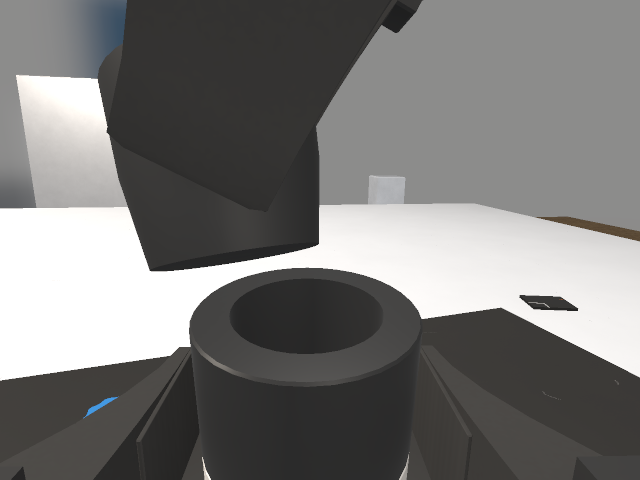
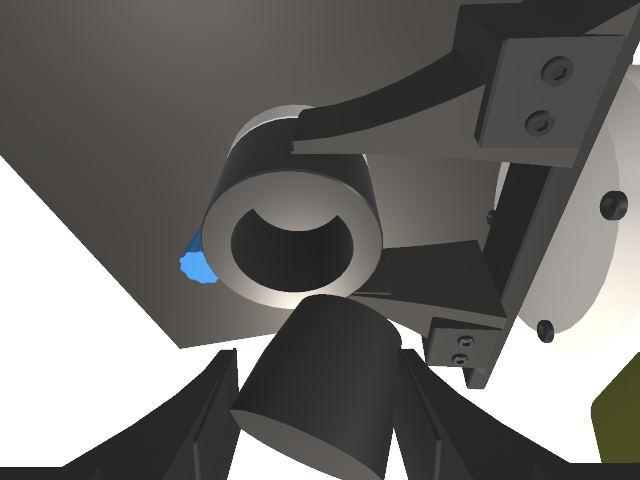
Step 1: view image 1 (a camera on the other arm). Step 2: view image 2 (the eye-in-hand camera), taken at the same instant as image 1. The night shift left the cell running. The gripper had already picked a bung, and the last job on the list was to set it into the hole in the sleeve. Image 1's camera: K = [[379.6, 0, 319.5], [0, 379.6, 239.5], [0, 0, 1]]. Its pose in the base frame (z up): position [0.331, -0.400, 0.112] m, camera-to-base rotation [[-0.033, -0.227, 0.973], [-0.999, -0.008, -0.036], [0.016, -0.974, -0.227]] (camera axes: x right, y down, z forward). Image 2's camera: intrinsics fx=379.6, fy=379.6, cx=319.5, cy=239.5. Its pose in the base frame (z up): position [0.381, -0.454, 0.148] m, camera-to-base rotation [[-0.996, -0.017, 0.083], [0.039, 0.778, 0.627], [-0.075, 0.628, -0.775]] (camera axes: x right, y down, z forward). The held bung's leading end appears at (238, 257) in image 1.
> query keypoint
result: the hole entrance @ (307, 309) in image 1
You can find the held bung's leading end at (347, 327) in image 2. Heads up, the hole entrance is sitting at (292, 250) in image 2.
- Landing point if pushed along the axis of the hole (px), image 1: (243, 346)
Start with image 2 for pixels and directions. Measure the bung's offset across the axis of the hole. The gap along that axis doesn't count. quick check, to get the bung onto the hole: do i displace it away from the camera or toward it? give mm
toward the camera, 9.1 mm
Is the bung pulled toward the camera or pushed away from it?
pushed
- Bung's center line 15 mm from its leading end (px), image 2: (321, 396)
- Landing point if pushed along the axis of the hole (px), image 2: (344, 279)
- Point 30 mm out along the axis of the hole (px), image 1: (307, 135)
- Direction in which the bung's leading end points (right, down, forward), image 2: [0.37, -0.72, 0.59]
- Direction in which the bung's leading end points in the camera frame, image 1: [0.17, 0.98, -0.08]
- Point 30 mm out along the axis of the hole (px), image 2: (283, 372)
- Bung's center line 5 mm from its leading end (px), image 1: (232, 222)
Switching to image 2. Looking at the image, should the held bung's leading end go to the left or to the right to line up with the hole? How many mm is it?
Left, 11.8 mm
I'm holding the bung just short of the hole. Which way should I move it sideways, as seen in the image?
Left.
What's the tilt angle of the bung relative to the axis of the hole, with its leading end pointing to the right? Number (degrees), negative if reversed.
22.0
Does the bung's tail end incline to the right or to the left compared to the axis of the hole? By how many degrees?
Left, 22.0°
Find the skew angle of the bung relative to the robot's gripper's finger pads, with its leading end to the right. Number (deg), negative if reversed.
21.9
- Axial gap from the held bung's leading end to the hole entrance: 14.1 mm
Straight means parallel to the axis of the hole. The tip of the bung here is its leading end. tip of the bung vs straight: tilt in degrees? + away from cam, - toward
-11.4°
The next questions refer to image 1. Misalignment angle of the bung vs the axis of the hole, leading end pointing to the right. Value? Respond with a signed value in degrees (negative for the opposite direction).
7.9
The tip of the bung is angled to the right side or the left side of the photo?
It is angled to the right side.
